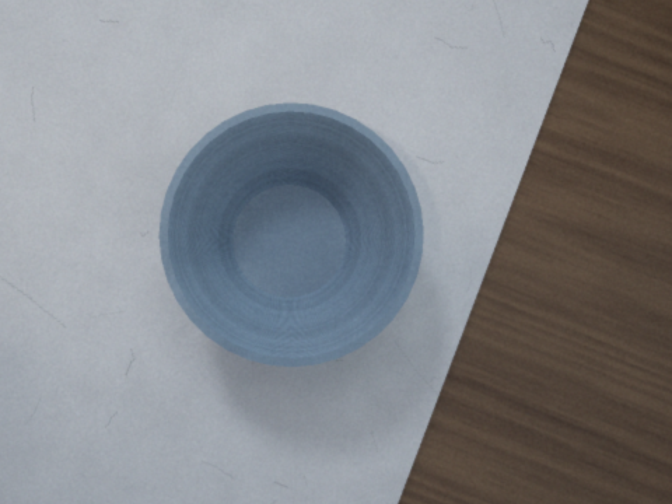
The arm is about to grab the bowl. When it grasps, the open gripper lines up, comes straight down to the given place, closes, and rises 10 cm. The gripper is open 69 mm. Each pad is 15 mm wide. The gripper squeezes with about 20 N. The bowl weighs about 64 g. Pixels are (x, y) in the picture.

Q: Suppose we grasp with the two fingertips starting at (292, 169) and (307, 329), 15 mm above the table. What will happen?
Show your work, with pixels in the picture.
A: Way in: a finger hits the bowl at (327, 350).
Answer: A finger hits the bowl on the way in.
